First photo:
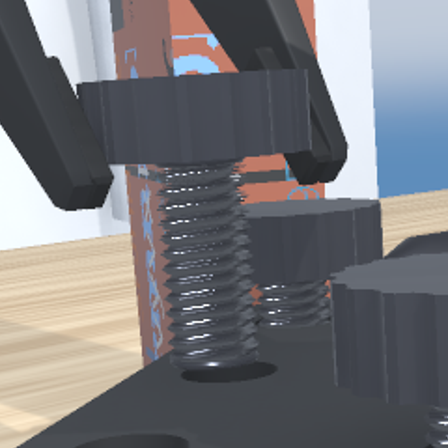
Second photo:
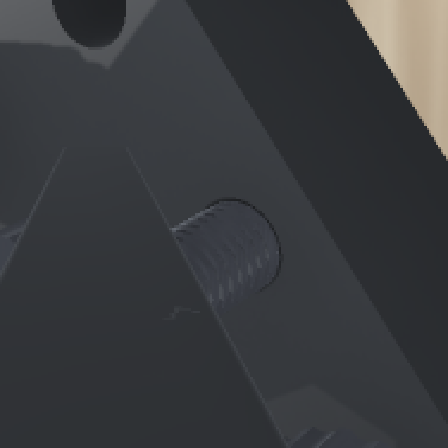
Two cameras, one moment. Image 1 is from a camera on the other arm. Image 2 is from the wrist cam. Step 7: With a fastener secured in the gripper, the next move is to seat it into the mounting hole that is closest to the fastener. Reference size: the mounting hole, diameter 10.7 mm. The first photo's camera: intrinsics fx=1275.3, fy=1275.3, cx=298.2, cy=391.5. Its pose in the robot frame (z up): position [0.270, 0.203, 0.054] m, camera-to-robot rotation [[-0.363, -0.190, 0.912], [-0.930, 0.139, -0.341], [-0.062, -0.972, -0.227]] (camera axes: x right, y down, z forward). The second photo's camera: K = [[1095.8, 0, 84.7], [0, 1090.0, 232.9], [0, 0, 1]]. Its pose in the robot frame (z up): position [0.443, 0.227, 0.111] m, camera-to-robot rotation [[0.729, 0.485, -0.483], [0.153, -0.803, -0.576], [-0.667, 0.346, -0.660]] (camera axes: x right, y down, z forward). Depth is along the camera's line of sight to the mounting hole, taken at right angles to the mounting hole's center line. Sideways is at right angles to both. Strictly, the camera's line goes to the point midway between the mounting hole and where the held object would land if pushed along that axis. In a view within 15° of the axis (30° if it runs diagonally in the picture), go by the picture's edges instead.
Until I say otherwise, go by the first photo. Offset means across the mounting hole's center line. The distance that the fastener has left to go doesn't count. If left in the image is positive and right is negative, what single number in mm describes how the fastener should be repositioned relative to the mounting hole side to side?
-1.4 mm
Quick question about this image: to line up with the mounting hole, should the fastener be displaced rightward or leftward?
It should be displaced rightward.
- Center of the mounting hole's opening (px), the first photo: [229, 371]
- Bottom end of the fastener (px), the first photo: [215, 361]
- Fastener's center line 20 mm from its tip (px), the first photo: [200, 176]
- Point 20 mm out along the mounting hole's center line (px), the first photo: [215, 186]
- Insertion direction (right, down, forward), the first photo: [0.06, 0.97, 0.23]
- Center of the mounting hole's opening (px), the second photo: [238, 245]
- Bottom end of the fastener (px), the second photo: [241, 244]
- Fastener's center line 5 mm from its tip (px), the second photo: [212, 261]
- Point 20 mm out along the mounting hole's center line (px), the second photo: [113, 322]
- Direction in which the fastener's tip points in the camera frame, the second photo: [0.67, -0.35, 0.66]
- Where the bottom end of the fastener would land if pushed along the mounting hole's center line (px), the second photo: [247, 240]
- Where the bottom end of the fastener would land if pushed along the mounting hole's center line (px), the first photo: [216, 371]
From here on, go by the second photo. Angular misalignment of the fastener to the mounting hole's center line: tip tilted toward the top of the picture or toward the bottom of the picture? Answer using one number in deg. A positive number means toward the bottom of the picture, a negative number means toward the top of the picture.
0
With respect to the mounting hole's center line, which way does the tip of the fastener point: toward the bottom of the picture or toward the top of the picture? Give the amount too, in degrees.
0 deg
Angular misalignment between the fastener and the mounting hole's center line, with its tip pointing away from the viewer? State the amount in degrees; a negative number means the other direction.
0
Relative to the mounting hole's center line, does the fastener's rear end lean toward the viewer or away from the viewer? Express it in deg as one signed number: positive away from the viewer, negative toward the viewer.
0
